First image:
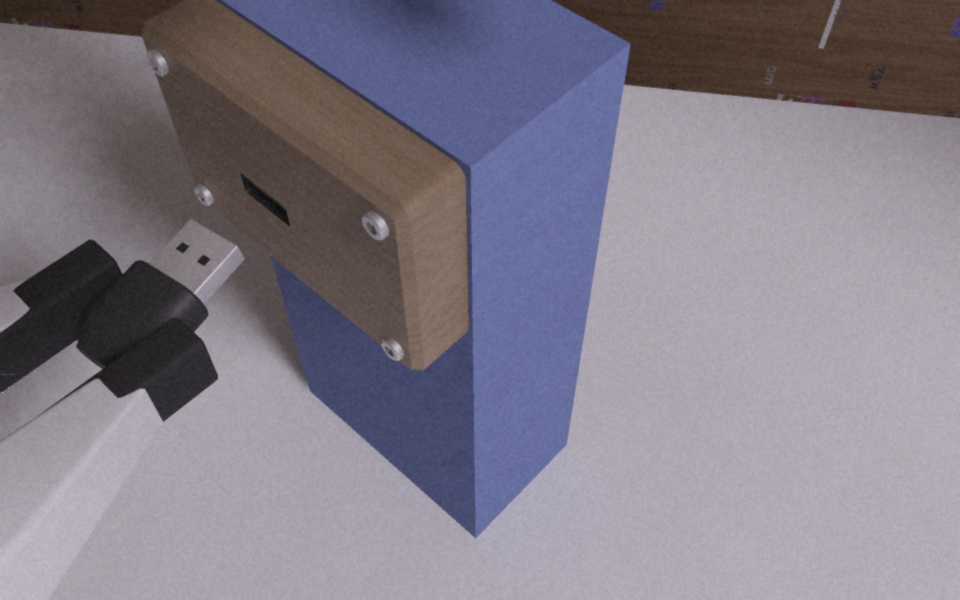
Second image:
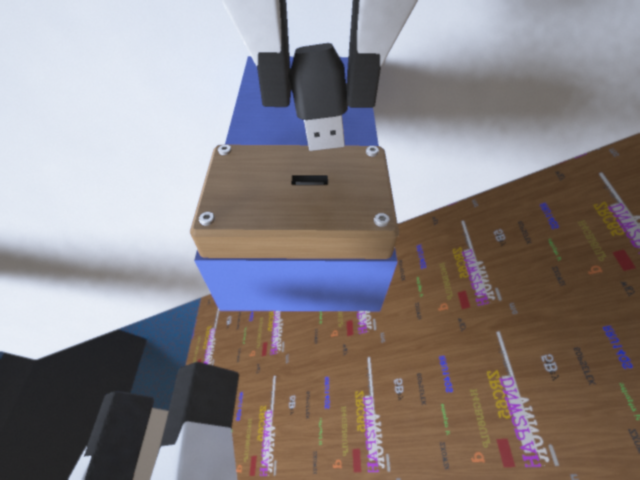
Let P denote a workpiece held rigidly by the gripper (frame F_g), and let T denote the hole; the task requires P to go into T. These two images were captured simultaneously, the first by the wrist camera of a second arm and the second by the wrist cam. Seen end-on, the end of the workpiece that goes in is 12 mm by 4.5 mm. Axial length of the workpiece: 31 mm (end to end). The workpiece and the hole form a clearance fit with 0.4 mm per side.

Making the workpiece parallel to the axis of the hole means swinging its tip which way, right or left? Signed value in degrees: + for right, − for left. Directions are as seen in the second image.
-8
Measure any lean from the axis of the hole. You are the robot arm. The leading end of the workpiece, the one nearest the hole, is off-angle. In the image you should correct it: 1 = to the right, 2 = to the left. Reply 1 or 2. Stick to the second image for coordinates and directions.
2
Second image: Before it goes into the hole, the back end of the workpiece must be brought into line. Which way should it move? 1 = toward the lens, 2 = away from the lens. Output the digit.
1
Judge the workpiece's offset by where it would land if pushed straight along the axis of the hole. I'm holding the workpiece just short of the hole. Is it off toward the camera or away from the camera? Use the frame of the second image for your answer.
It's off away from the camera.
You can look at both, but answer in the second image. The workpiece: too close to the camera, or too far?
Too far
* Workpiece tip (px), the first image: [218, 238]
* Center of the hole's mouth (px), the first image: [265, 199]
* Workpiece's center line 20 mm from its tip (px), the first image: [143, 319]
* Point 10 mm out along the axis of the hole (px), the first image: [220, 231]
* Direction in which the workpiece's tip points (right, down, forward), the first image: [0.56, -0.74, 0.37]
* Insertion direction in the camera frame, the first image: [0.68, -0.59, 0.43]
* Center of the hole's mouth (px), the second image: [309, 180]
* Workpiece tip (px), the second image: [327, 145]
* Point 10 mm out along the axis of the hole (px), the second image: [309, 157]
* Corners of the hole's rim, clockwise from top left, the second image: [291, 174], [328, 175], [328, 185], [290, 185]
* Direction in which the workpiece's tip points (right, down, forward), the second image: [0.14, 0.70, 0.70]
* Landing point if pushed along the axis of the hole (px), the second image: [326, 164]
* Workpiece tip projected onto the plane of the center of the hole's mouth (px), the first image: [253, 213]
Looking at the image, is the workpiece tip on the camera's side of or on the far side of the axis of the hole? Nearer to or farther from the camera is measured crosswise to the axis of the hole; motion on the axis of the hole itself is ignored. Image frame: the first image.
Far side
